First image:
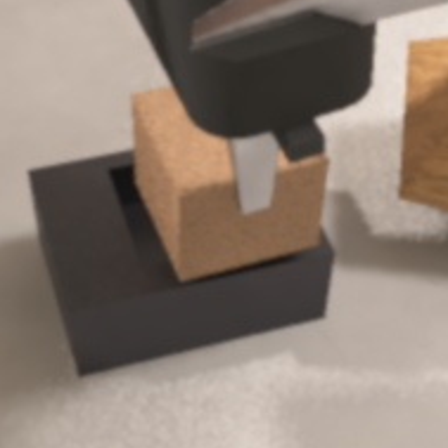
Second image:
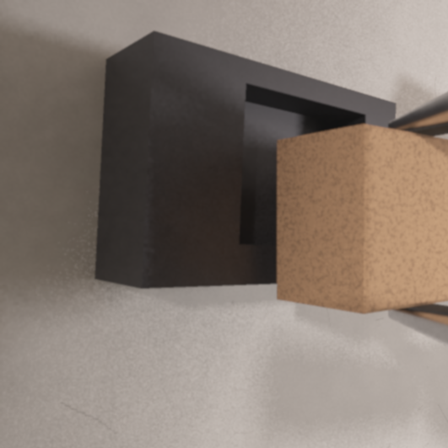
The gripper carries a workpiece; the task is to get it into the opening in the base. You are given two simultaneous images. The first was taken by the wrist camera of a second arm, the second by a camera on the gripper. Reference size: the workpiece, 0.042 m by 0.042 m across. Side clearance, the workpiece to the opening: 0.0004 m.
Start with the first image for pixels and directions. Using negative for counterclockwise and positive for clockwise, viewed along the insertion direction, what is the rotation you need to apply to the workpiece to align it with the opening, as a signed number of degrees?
+3°
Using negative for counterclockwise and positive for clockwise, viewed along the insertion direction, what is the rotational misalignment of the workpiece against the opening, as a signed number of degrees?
-3°
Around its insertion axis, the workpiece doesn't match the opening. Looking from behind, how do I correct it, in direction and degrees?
Clockwise by 3°
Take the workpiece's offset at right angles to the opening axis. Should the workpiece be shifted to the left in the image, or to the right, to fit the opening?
It should be shifted to the left.
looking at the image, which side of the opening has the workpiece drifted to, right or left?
right
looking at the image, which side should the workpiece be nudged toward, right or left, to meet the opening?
left
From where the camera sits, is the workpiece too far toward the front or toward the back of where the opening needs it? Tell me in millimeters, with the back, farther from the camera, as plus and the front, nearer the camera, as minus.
-11.0 mm
